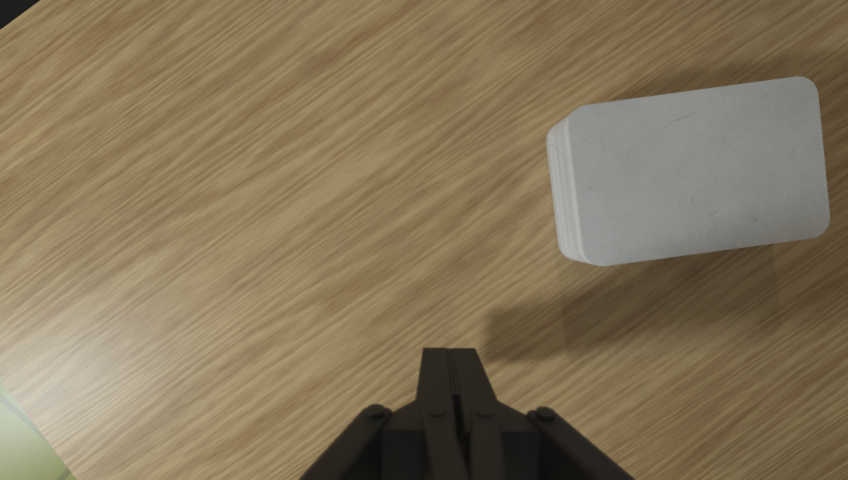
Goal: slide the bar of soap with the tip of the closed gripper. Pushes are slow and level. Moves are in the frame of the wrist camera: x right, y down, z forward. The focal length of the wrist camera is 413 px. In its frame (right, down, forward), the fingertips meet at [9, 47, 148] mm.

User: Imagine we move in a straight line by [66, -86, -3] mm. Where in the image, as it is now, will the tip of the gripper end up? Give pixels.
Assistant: [636, 130]

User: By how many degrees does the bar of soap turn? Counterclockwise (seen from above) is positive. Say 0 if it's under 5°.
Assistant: -29

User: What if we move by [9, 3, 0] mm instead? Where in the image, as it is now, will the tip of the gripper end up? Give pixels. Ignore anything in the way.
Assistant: [475, 379]

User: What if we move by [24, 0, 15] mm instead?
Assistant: [507, 359]

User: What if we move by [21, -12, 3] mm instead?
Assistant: [506, 336]
